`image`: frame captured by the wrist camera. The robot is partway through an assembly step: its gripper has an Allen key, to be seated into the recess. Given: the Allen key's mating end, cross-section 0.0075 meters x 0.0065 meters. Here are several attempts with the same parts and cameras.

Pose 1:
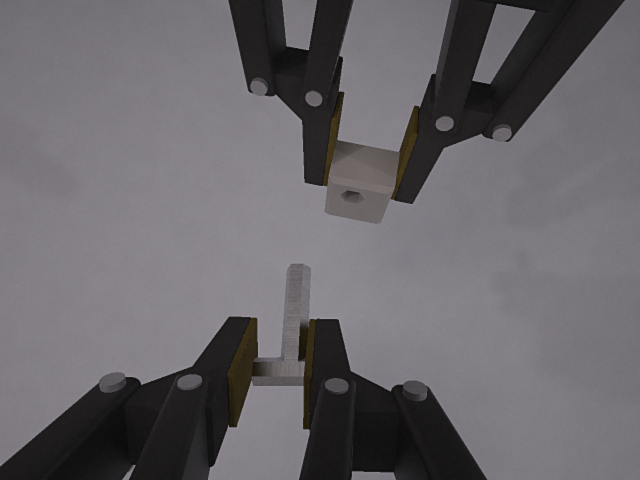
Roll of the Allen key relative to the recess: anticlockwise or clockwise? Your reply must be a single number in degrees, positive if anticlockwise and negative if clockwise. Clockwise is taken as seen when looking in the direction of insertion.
+12.1

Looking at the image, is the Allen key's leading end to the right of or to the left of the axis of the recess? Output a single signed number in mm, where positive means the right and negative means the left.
-11.8

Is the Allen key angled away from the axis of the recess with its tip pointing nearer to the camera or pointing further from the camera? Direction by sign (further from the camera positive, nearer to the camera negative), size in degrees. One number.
+4.0

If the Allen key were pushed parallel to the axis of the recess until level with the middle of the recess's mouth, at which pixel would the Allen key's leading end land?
[317, 191]

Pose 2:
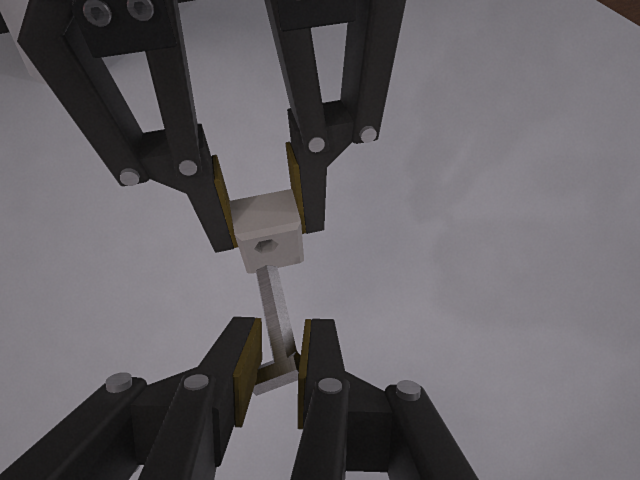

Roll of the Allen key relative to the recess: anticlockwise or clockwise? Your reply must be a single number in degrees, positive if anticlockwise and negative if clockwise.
+23.4

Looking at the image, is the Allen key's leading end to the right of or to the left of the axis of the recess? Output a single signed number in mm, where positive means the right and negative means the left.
-1.5

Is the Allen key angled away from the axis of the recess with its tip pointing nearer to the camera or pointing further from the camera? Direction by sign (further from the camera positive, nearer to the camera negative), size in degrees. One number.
-3.4

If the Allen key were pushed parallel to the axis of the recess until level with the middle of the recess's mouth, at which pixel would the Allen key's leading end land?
[260, 241]

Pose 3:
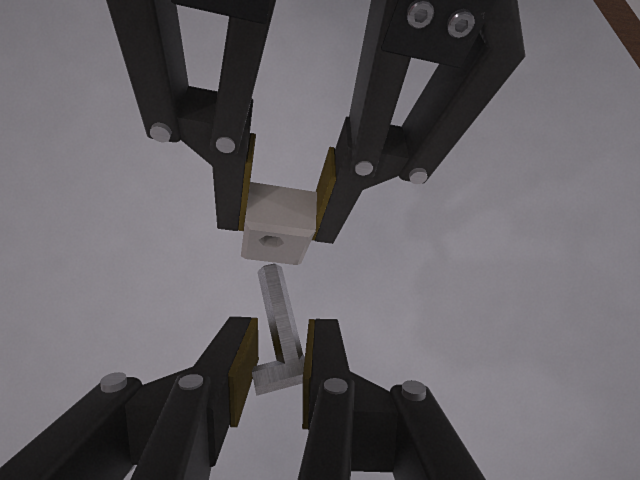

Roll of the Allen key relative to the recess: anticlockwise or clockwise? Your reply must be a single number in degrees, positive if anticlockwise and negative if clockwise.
+6.3

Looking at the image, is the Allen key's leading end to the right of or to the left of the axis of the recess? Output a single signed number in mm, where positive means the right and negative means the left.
+0.1

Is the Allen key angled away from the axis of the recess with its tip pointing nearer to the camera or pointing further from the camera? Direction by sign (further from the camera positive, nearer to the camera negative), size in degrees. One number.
-1.7

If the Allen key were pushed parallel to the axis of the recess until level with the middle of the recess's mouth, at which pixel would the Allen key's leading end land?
[271, 241]

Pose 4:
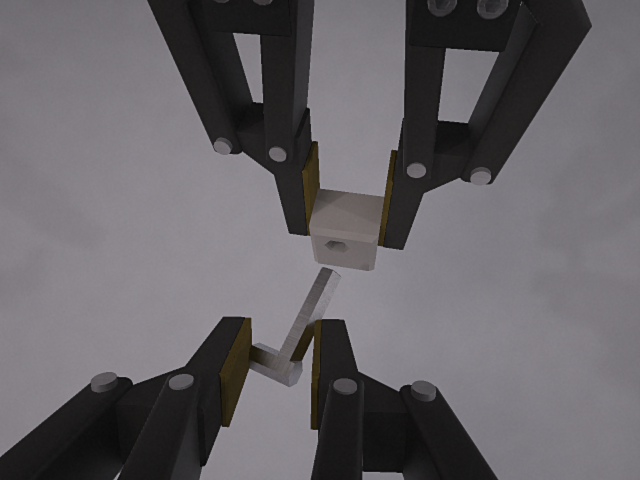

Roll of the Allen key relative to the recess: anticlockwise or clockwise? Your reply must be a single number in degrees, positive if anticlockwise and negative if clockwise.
+13.9

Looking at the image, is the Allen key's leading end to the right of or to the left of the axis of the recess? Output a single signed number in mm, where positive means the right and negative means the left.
-0.3

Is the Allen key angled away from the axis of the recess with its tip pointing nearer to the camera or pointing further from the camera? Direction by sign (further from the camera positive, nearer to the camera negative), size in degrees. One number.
-2.0

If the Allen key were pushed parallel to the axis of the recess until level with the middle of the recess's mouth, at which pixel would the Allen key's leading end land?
[336, 244]

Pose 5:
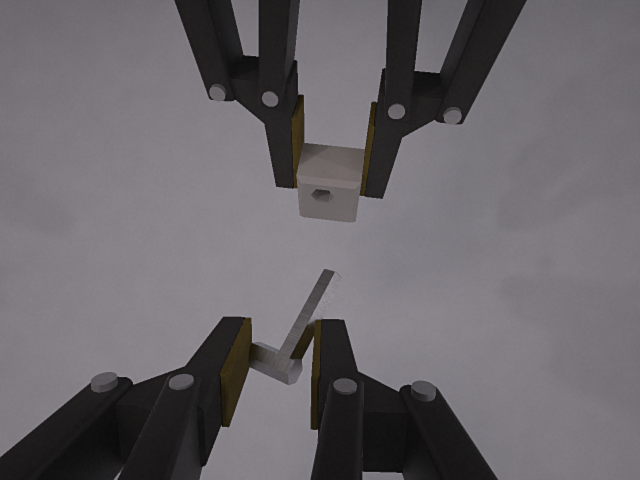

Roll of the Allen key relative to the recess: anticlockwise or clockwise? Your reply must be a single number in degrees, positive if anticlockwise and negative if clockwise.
+17.9

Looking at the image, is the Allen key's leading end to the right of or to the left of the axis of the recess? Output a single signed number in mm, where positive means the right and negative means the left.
+7.1

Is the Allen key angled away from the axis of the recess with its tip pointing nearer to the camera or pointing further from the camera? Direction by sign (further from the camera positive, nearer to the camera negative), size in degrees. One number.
+0.6

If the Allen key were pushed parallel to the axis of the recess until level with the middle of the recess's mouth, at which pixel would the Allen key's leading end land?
[343, 198]
